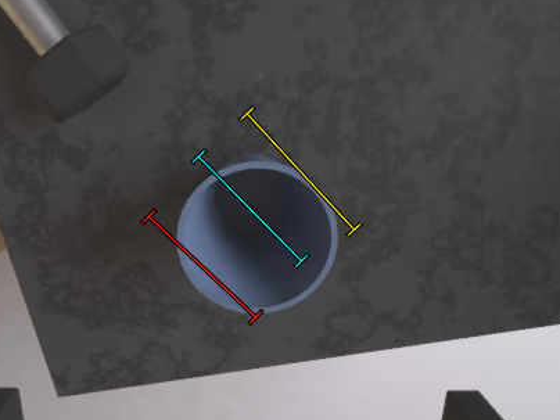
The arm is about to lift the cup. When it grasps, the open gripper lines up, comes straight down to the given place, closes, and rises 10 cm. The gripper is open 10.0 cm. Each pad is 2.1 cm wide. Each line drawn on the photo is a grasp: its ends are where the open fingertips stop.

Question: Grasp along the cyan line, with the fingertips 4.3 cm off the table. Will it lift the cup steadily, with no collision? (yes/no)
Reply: yes
